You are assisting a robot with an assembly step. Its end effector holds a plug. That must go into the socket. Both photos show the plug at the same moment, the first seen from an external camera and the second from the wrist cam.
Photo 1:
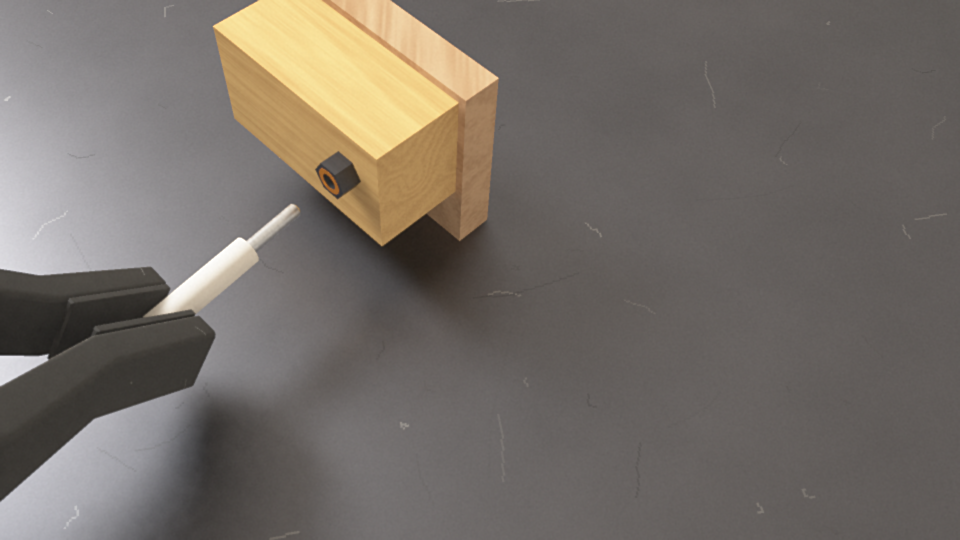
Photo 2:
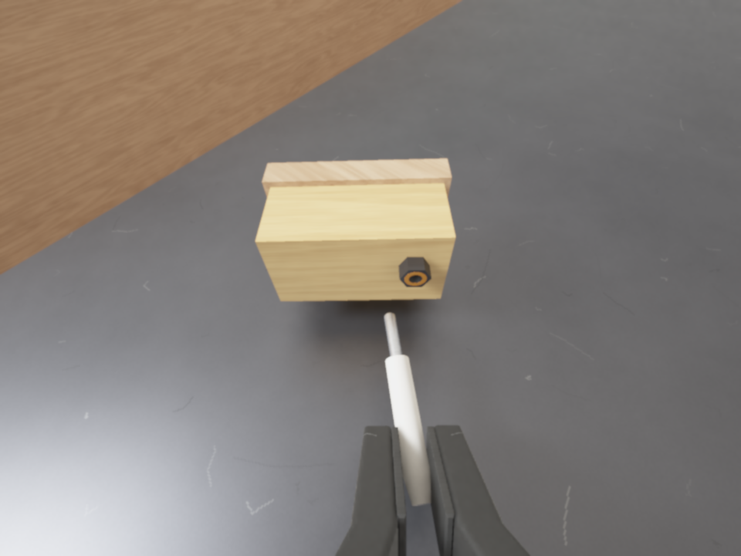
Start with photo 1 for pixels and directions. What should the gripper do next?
Swing the plug's rear end 5 degrees up in the image and 4 degrees away from the camera, pivoting on its leading end. Move the plug 1 mm up in the image and 17 mm toward the camera. Then push it straight in.
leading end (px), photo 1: (296, 208)
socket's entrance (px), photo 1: (329, 181)
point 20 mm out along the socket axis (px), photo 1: (266, 224)
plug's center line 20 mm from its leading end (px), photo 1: (242, 254)
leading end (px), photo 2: (389, 314)
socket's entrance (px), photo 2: (415, 279)
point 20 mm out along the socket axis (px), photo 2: (420, 330)
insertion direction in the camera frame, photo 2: [0.00, -0.79, 0.61]
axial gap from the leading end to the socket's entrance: 5 mm
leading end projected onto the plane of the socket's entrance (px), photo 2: (388, 302)
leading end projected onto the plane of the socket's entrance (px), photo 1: (312, 198)
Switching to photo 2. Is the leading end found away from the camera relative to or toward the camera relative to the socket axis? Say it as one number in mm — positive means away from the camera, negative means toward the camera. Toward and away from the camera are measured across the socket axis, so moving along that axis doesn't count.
14
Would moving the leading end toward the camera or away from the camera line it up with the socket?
toward
